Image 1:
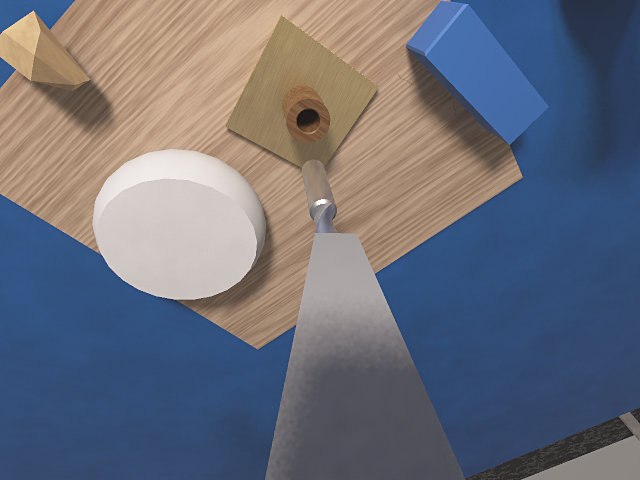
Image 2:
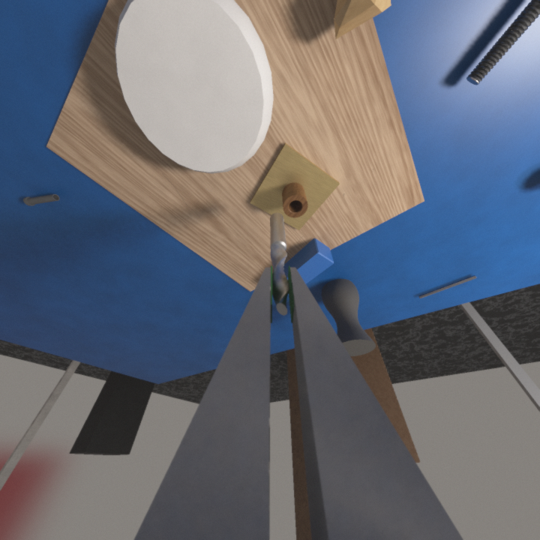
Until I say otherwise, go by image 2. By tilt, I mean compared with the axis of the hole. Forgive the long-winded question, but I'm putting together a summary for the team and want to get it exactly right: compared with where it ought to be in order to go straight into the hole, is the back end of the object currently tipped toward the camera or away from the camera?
Toward
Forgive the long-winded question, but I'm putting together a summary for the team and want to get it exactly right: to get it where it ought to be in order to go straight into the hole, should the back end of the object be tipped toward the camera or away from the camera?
Away
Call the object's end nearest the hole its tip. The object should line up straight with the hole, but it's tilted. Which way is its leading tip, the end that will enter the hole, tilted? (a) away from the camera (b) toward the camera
a
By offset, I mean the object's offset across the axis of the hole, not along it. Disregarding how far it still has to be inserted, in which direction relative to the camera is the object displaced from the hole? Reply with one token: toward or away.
toward
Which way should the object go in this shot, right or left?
It should go right.
